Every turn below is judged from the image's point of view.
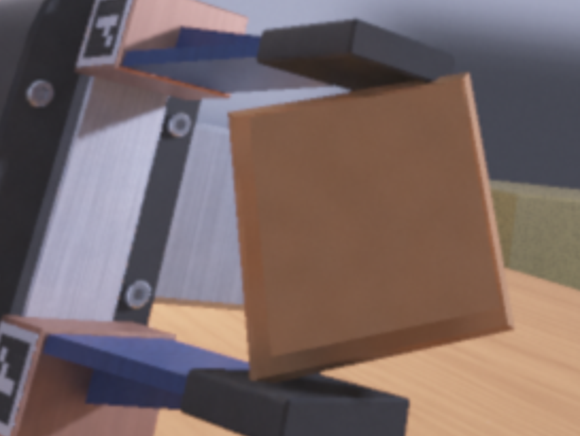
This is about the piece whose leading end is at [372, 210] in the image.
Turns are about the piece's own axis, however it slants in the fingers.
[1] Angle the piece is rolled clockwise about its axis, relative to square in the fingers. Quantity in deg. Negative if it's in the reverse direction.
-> -17.6

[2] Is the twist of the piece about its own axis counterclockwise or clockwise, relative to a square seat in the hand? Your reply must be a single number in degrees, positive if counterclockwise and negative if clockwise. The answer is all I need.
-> 17.6
